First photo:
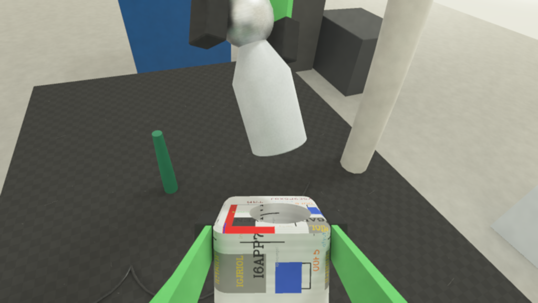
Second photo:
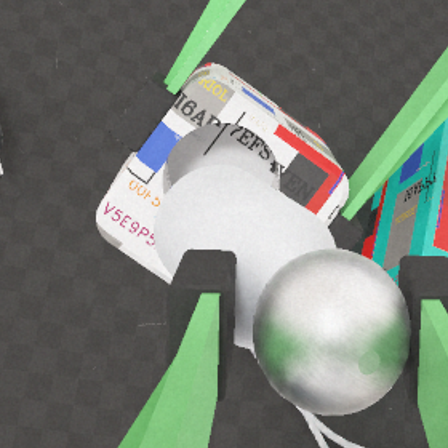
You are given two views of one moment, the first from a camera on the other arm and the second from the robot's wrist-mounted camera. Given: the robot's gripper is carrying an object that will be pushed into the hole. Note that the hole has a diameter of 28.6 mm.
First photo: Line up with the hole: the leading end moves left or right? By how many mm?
right, 0.5 mm

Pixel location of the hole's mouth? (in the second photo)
[221, 180]

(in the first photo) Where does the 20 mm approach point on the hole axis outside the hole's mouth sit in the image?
[280, 169]

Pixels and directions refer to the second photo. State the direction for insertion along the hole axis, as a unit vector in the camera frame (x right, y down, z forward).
[-0.09, -0.08, 0.99]

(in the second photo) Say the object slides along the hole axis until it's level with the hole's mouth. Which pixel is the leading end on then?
[216, 190]

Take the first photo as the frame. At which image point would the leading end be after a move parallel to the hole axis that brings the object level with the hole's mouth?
[278, 210]

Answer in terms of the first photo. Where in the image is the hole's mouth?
[280, 212]

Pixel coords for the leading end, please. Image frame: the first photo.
[279, 145]

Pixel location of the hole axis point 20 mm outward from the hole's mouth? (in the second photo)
[220, 201]

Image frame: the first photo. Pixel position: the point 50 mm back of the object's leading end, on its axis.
[249, 33]

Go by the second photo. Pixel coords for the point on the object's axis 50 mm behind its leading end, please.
[315, 315]

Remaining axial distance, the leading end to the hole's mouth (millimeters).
30.9 mm

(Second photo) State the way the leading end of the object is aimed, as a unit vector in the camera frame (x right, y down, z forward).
[-0.40, -0.09, 0.91]

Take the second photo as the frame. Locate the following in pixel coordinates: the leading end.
[214, 225]

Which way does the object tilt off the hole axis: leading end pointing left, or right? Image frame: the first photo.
right

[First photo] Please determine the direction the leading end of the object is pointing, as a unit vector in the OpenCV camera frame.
[0.26, 0.93, 0.27]

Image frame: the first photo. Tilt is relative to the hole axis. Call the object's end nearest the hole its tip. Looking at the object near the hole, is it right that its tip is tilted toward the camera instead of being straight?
No

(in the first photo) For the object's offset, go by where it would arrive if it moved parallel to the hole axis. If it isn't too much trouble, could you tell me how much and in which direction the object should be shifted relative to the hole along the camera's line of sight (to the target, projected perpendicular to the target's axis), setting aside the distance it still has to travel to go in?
2.6 mm toward the camera

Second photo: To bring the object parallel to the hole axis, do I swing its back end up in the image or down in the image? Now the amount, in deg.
up, 1°

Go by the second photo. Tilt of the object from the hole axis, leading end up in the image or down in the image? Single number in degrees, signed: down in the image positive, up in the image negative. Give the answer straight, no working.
-1
